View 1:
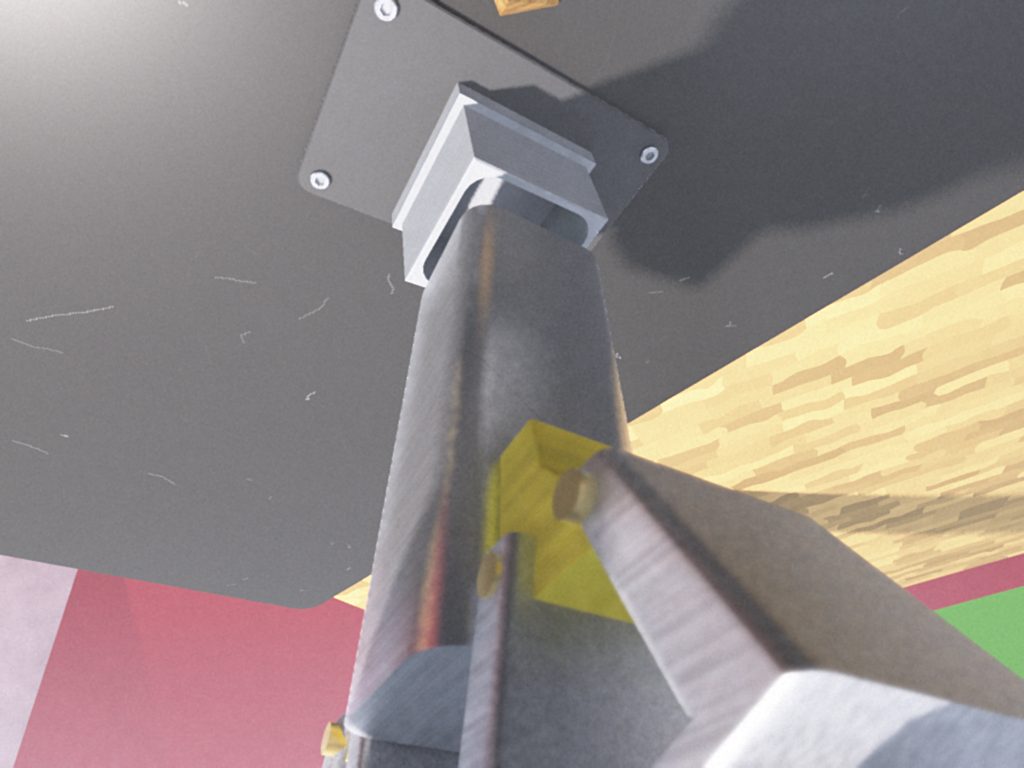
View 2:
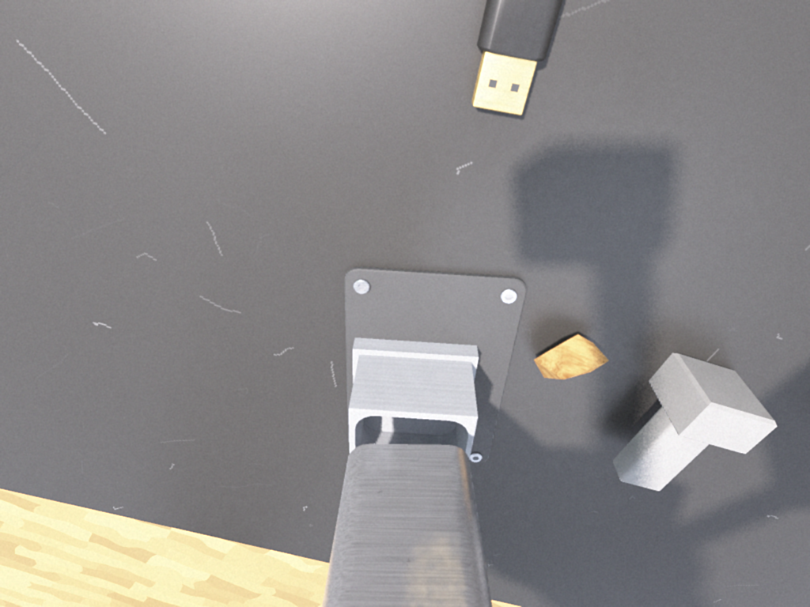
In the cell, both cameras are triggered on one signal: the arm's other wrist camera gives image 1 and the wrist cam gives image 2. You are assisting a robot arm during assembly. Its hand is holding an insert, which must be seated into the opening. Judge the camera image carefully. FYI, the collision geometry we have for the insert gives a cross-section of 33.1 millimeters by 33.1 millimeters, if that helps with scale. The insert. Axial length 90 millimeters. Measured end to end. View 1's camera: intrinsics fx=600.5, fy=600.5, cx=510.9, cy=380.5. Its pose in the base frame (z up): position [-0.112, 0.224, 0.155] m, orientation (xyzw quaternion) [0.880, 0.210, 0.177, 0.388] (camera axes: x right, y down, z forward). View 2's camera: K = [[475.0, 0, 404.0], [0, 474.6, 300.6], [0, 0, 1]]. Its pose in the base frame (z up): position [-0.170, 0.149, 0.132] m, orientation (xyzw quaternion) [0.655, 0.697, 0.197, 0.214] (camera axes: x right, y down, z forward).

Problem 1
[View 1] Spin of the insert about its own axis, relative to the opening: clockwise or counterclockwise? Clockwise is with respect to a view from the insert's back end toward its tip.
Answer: counterclockwise
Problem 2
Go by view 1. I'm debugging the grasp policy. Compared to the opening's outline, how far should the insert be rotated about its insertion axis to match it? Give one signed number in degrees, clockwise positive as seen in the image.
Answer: 3°
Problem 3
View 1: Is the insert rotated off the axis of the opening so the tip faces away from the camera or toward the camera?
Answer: away
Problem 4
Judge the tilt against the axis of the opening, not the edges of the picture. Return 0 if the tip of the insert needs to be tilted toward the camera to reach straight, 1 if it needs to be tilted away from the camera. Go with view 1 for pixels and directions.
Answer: 0
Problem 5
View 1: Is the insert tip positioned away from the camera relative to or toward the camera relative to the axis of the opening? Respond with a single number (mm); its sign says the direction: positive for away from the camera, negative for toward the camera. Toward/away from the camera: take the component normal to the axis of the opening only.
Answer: -0.9
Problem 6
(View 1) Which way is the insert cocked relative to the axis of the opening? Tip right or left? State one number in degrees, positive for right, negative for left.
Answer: 7
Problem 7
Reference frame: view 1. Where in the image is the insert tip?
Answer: [507, 285]
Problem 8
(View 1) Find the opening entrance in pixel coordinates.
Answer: [505, 251]
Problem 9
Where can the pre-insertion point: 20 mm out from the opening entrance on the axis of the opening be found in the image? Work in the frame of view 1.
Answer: [517, 307]
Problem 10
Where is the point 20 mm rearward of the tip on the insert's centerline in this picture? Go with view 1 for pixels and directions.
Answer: [507, 341]
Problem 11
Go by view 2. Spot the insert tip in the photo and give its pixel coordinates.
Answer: [408, 491]
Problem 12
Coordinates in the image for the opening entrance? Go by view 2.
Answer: [409, 455]
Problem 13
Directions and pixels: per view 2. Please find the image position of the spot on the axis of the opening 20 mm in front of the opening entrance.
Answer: [407, 517]
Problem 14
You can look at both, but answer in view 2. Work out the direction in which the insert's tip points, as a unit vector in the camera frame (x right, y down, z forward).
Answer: [0.01, -0.40, 0.92]
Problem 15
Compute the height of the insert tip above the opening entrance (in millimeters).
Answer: 13.3
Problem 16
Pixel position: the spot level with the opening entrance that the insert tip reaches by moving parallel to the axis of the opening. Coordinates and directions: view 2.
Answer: [409, 452]
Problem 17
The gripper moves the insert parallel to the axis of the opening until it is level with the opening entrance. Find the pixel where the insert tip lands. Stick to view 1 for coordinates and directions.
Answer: [499, 249]
